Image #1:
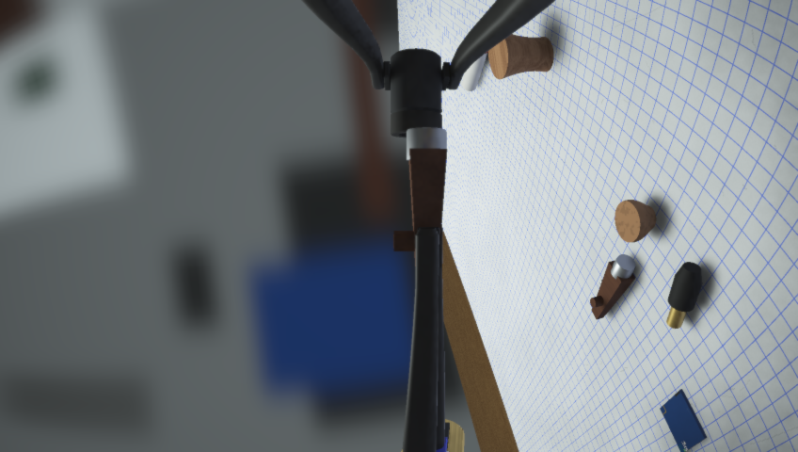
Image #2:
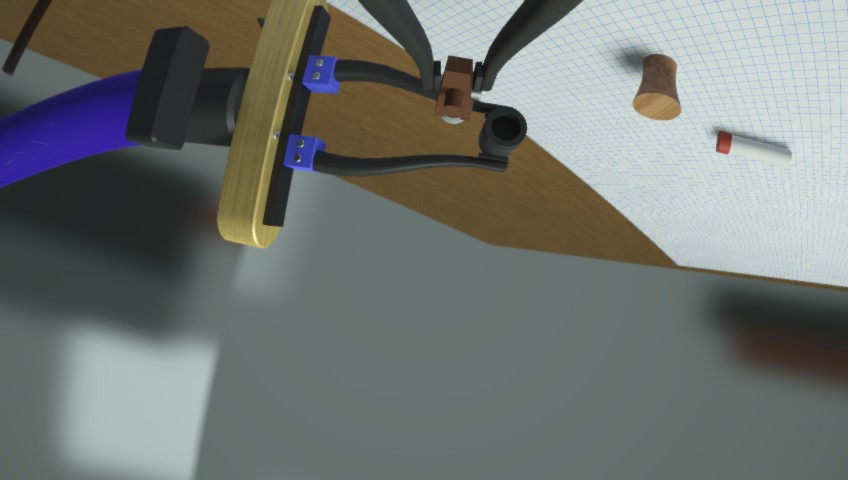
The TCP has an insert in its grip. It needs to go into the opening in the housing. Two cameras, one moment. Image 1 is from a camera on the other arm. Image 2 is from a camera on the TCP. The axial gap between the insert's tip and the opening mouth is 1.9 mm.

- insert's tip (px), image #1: (426, 130)
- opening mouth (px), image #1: (416, 134)
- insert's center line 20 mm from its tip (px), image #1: (426, 191)
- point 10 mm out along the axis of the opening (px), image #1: (416, 160)
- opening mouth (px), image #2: (506, 126)
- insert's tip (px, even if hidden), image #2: (453, 110)
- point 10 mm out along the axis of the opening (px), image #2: (509, 120)
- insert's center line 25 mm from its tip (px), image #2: (455, 92)
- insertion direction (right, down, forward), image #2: [0.03, -0.01, 1.00]
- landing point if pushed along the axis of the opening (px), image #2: (453, 111)
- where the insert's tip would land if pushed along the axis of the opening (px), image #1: (426, 124)
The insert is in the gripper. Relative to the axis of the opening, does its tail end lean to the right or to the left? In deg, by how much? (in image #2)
0 degrees
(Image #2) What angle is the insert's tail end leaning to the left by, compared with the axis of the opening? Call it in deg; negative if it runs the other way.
0
